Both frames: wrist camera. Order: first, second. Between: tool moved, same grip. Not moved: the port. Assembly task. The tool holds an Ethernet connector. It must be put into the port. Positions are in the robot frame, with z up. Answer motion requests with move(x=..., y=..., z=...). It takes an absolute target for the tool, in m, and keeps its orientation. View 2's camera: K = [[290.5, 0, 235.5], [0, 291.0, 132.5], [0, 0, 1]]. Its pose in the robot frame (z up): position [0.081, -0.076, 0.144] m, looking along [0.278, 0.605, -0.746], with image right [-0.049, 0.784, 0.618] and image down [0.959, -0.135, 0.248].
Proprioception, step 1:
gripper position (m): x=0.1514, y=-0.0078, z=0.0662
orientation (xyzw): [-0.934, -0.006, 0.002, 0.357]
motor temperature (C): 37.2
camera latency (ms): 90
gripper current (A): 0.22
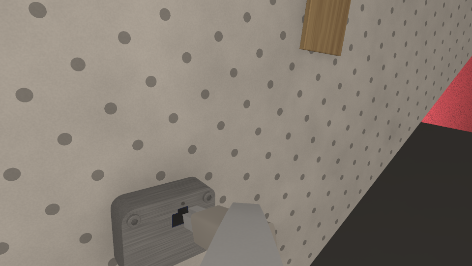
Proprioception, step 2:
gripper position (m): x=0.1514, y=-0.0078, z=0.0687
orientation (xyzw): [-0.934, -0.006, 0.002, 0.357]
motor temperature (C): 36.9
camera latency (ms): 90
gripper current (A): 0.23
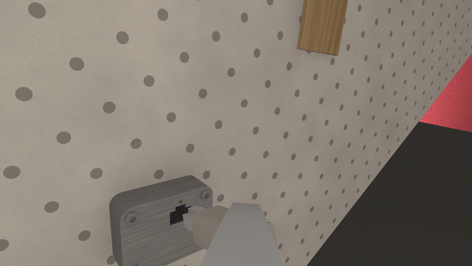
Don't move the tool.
move(x=0.1514, y=-0.0078, z=0.0687)
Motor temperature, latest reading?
36.9 C
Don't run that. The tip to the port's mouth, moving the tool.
move(x=0.1569, y=-0.0083, z=0.0555)
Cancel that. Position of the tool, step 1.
x=0.1514, y=-0.0078, z=0.0662
